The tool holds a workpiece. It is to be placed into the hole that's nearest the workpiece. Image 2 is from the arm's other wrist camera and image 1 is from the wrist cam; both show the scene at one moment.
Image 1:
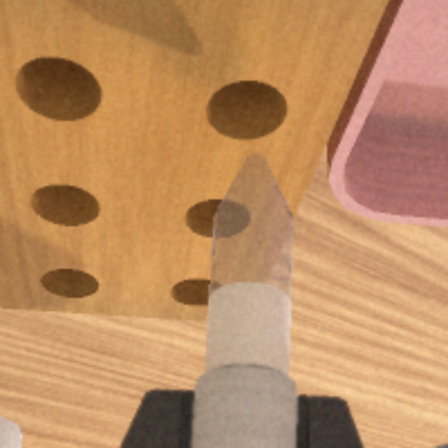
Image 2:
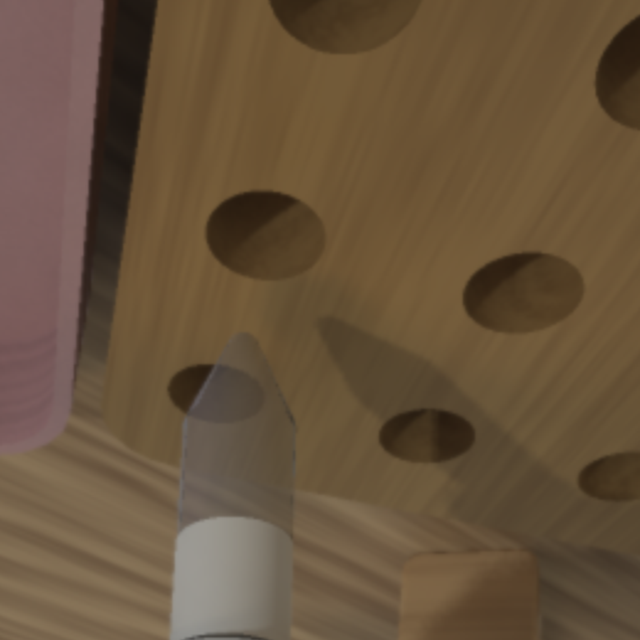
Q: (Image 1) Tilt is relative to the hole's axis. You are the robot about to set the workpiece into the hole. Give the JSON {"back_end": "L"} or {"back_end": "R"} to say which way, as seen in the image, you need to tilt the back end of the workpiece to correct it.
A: {"back_end": "R"}

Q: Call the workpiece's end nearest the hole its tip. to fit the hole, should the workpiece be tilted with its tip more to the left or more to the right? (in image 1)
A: left

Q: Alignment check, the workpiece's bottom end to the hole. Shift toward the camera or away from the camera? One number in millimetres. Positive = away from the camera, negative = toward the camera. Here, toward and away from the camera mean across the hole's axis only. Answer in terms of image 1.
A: 2.5

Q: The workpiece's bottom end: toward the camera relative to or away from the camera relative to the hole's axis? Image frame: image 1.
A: Toward
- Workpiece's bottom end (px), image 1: (256, 159)
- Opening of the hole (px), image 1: (246, 111)
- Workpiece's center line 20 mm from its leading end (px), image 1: (250, 282)
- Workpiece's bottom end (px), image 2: (243, 341)
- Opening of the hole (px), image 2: (265, 237)
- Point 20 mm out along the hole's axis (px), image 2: (245, 406)
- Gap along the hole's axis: 10.7 mm
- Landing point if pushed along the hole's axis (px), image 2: (253, 254)
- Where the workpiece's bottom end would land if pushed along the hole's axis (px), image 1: (254, 99)
